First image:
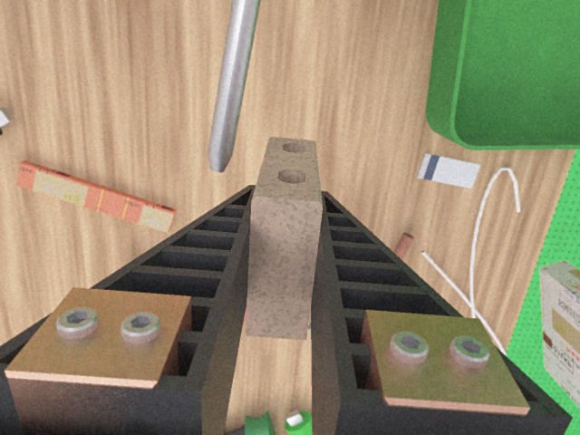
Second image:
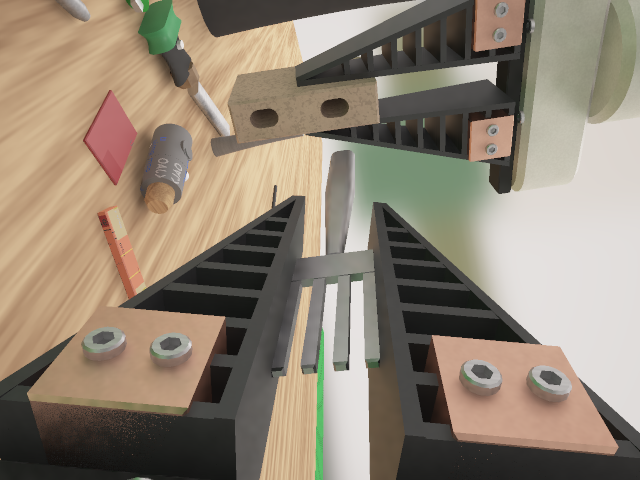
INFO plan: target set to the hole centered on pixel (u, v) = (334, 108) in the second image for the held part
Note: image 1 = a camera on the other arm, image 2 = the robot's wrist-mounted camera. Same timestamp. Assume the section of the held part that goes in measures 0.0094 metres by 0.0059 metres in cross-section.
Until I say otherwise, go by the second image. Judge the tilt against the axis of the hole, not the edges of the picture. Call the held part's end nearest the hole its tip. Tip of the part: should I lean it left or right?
Left.
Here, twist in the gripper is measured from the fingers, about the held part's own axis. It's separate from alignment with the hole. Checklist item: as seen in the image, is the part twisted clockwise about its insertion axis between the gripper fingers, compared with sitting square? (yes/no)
No
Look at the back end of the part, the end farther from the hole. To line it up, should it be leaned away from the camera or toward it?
Away
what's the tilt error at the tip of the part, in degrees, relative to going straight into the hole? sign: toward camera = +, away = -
-9°
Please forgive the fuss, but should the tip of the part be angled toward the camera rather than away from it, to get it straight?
Yes
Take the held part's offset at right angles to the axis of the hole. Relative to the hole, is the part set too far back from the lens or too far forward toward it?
Too far back from the lens, 18.7 mm.
